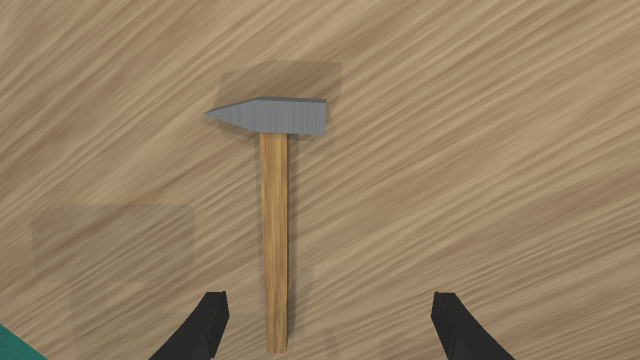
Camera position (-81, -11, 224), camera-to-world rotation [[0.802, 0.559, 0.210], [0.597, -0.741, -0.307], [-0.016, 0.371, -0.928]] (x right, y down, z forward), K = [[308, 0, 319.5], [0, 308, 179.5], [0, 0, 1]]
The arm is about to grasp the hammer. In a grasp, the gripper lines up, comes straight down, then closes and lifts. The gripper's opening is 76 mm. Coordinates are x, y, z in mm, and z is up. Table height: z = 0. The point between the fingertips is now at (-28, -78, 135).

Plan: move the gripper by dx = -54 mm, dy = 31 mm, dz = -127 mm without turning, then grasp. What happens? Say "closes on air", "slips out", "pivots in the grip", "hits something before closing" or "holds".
hits something before closing

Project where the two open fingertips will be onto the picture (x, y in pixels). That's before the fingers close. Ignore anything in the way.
(236, 101) and (346, 100)

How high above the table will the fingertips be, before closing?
8 mm

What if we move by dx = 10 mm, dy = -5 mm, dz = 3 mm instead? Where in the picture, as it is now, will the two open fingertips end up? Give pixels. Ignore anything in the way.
(240, 331) and (443, 332)
